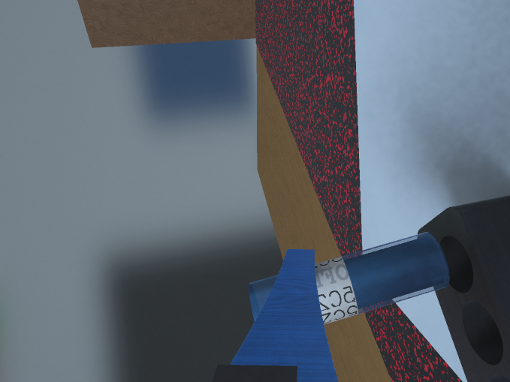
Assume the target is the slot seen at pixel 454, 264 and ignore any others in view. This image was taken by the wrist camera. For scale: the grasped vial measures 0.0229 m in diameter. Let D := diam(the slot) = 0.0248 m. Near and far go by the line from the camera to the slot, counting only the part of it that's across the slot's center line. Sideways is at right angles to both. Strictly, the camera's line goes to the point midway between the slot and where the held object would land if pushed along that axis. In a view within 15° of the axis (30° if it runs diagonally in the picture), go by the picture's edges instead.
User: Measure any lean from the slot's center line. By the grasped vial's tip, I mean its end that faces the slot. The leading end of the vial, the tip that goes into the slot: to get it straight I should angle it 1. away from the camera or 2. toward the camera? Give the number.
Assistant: 1
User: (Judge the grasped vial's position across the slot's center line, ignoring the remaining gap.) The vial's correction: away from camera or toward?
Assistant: Away from the camera.
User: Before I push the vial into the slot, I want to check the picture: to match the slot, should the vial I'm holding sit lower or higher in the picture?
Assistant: lower
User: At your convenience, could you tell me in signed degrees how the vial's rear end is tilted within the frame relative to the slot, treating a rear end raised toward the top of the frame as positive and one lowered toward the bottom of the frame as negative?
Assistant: -3°
